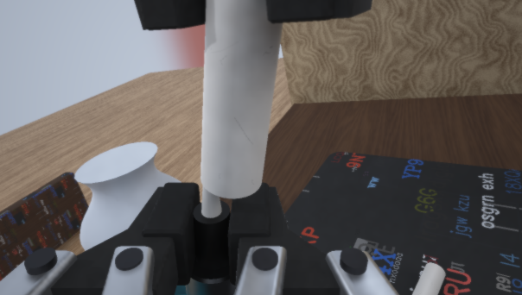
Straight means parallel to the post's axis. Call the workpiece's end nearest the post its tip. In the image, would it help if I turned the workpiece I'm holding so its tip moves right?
Yes
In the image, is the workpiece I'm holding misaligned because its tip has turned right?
No
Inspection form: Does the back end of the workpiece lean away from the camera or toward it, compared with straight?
The back end leans 4.1° toward the camera.
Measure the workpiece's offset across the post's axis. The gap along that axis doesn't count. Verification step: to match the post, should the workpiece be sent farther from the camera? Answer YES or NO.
YES
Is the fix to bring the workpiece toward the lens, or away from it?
Away from the lens, 3 mm.
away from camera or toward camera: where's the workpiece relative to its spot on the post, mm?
toward camera, 3 mm
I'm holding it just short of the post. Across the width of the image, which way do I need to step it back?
To the left.
